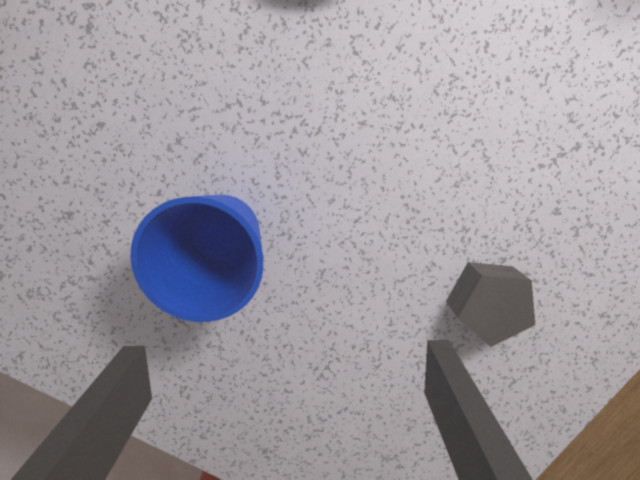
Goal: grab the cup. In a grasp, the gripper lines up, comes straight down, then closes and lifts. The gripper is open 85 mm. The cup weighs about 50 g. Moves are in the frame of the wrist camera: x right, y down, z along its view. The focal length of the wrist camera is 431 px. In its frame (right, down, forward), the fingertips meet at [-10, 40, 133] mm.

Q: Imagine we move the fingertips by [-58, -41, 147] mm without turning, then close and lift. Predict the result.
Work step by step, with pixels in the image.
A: Open fingertips: [150, 239] and [280, 237]
Their height above the table: 29 mm
Way in: clear.
The fingers overlap it by 42 mm from their tips.
Width at the pads: 73 mm
Once gripped, the pads press on it head-on.
Weight: about 50 g
Center of mass: [212, 243], 2 mm horizontally from the middle of where it's gripped
The pads can hold that.
Answer: It's held firmly, and lifts cleanly.

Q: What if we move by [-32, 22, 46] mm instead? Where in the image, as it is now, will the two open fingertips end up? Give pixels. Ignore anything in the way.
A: [116, 390] and [320, 385]

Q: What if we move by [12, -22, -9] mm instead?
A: [177, 305] and [473, 299]
